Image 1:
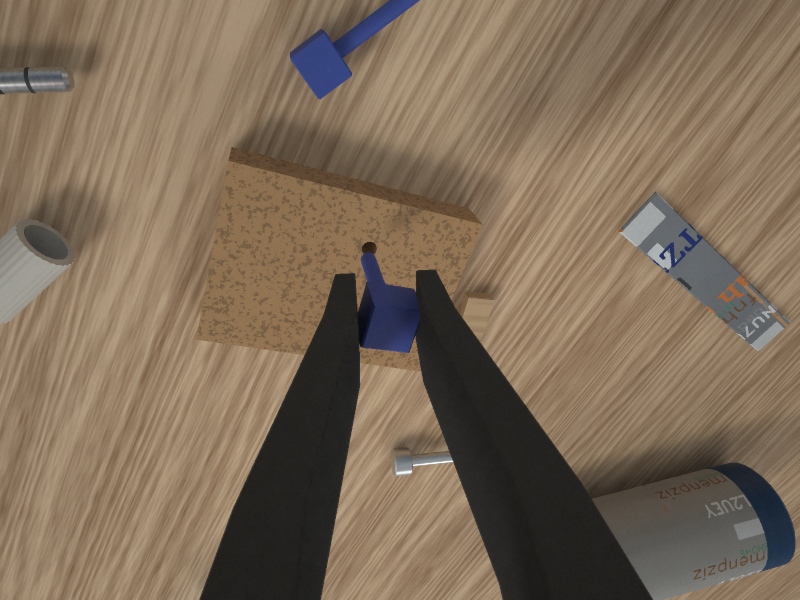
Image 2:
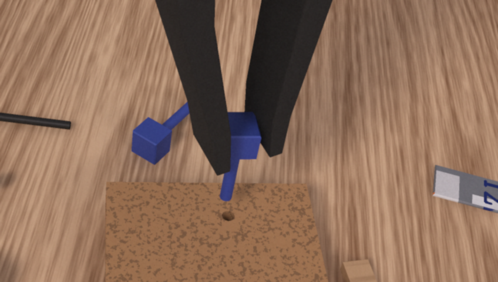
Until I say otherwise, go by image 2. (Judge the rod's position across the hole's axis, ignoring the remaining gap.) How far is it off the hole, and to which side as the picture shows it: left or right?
2.5 mm to the left
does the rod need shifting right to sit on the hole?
yes
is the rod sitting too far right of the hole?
no
